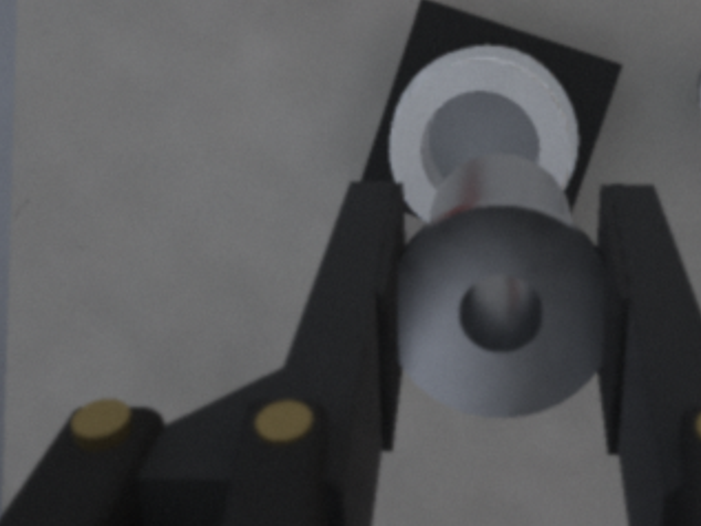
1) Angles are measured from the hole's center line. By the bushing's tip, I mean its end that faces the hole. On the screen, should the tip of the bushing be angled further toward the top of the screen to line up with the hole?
No
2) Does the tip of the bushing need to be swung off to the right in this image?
Yes.
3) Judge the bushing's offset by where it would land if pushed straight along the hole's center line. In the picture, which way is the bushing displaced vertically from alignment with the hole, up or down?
Down
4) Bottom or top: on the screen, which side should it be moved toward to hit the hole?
top
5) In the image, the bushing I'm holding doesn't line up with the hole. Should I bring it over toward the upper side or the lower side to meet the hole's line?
upper
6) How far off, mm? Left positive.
-4.7 mm
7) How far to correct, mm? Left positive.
4.7 mm
